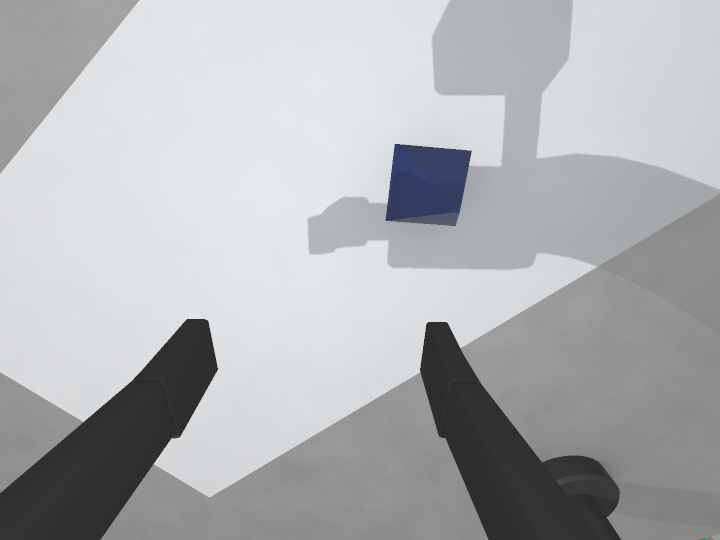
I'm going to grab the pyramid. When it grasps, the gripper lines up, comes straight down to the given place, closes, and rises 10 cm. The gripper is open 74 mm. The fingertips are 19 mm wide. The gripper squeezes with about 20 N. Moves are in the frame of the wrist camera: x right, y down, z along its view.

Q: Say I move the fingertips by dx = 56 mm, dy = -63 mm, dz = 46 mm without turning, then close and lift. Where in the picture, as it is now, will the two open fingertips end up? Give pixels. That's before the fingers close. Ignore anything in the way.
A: (369, 196) and (514, 200)

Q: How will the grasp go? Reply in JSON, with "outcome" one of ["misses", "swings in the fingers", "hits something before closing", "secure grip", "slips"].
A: {"outcome": "secure grip"}
